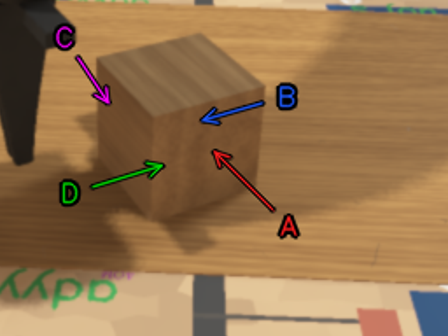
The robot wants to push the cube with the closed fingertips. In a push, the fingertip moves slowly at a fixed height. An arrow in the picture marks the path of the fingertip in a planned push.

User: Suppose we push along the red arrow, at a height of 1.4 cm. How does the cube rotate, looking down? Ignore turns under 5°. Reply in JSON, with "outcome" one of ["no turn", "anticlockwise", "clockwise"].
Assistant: {"outcome": "anticlockwise"}
